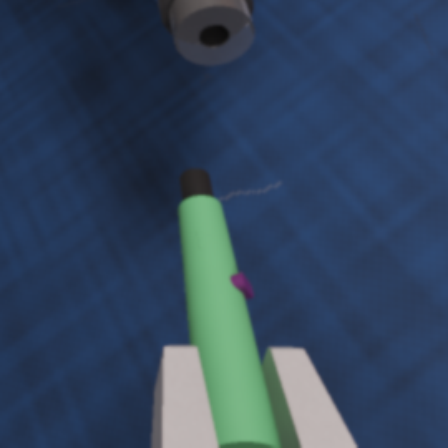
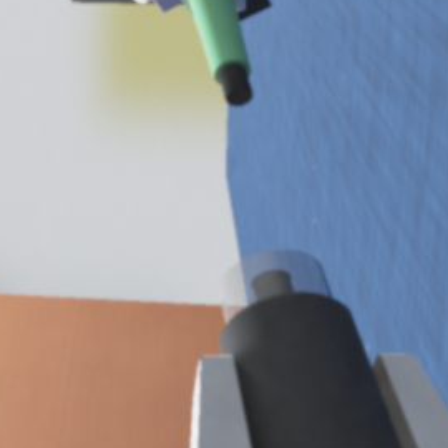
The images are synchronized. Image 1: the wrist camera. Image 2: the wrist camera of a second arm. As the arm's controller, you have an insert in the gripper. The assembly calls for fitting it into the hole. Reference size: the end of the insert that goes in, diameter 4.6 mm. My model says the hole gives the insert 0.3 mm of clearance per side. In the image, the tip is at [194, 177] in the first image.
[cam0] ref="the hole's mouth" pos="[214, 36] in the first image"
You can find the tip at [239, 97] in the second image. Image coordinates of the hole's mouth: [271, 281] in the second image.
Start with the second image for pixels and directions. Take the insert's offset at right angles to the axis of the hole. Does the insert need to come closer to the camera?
No.
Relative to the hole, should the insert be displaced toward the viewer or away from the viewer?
Away from the viewer
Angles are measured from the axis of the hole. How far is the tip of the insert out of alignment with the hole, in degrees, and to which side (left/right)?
2 degrees, left
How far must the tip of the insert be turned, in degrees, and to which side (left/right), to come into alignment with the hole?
2 degrees, right
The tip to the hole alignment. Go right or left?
Left
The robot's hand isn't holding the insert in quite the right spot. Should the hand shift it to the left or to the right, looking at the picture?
It should shift it to the left.
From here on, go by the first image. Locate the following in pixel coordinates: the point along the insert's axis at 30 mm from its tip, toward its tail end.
[233, 407]
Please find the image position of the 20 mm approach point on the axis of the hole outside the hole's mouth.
[240, 128]
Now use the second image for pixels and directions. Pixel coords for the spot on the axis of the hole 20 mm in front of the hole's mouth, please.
[236, 160]
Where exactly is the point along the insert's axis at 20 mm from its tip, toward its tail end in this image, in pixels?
[215, 12]
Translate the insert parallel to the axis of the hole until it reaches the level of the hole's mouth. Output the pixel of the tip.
[285, 240]
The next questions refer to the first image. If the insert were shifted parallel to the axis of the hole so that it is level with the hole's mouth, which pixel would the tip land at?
[170, 56]
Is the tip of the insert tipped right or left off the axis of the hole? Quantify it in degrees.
Right, 2 deg
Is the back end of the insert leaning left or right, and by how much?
Left, 2°
